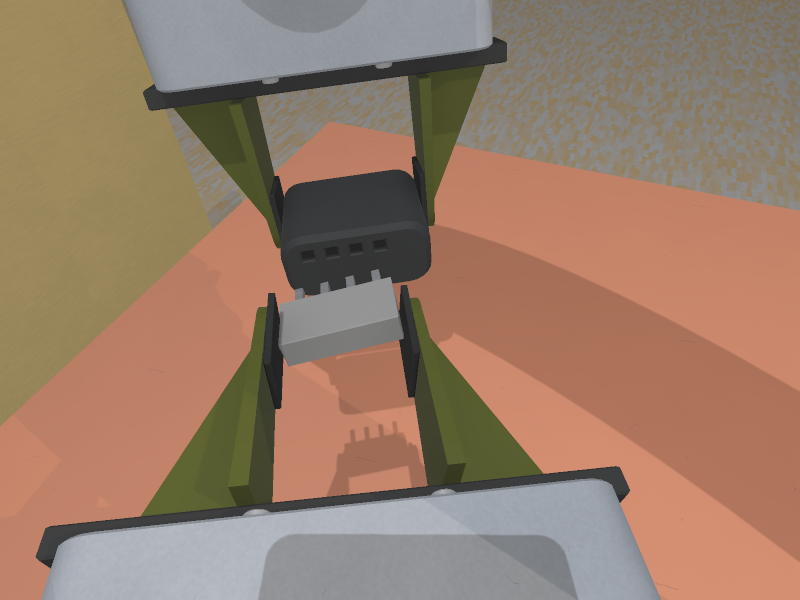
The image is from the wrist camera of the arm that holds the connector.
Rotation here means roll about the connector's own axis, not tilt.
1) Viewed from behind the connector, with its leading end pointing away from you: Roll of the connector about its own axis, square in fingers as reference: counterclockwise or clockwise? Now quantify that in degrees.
counterclockwise, 13°
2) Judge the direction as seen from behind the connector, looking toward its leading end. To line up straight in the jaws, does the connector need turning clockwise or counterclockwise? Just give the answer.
clockwise
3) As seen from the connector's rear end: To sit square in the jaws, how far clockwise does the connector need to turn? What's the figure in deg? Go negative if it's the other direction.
13
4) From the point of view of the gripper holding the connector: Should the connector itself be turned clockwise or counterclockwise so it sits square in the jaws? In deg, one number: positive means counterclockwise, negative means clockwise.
-13
